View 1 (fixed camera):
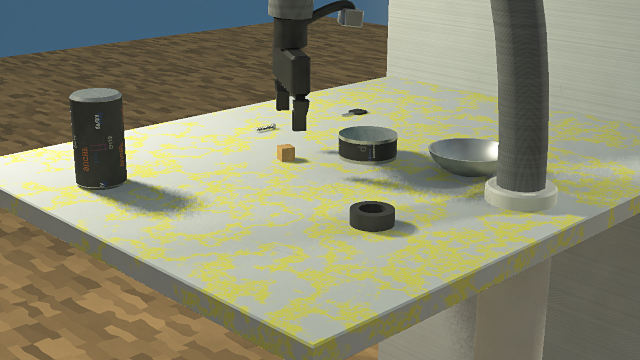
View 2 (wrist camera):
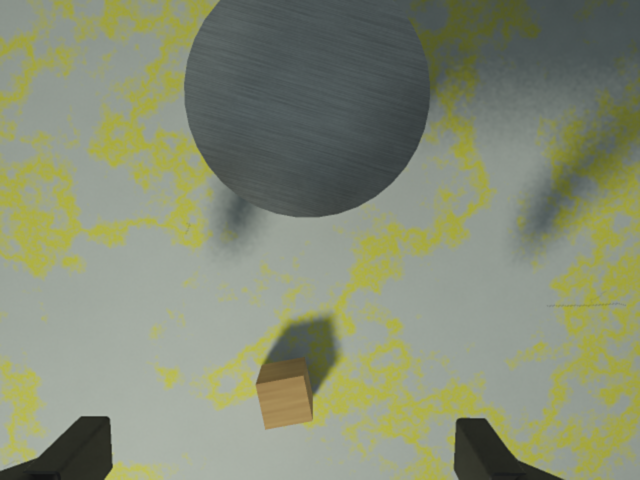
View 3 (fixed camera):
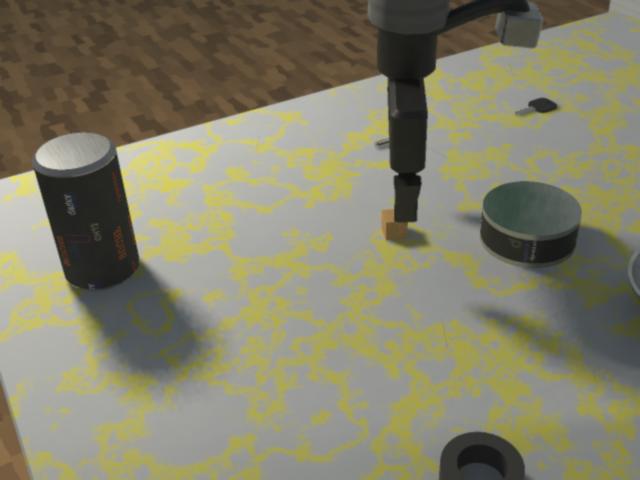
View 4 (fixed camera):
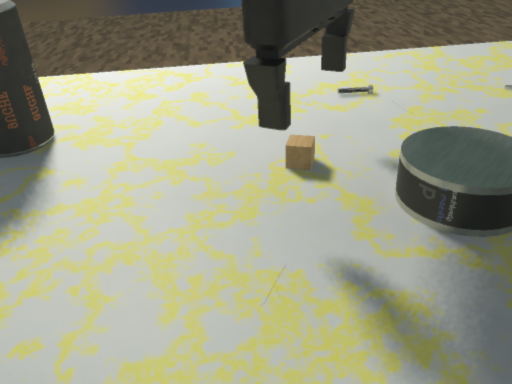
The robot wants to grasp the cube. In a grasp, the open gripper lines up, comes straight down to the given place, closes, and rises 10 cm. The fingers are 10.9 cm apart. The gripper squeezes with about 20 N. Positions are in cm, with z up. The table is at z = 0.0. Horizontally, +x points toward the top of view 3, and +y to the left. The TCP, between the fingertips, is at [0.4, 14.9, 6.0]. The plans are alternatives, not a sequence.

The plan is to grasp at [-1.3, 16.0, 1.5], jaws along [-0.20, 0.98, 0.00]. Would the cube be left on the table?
Yes.

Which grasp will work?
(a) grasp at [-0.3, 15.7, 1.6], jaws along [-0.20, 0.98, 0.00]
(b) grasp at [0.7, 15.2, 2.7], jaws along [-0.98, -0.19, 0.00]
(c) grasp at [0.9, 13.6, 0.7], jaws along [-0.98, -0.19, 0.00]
(a)

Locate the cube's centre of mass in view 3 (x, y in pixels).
[394, 224]

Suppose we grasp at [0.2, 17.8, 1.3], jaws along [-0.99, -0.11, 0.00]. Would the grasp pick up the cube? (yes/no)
no

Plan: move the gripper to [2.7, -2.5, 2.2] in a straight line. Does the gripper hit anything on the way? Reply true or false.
true

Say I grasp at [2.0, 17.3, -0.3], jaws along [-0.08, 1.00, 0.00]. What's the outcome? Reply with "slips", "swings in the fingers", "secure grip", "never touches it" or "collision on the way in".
collision on the way in

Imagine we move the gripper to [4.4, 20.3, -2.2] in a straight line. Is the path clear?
No.

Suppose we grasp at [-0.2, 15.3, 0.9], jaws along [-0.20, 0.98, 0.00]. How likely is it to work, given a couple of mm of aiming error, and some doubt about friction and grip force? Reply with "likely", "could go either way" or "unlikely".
likely
